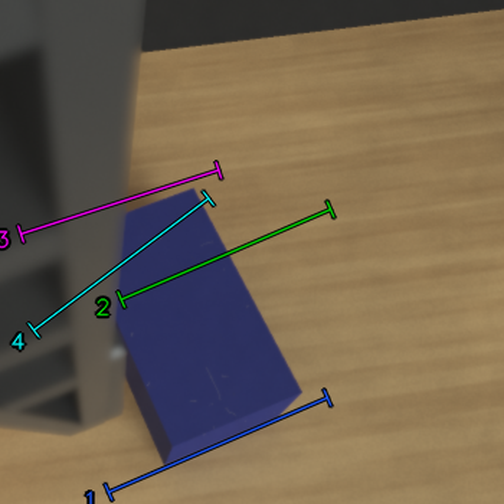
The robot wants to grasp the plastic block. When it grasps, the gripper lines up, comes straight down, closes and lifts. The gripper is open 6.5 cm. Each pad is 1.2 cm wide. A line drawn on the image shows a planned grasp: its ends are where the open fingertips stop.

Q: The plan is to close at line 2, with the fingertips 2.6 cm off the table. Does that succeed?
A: No
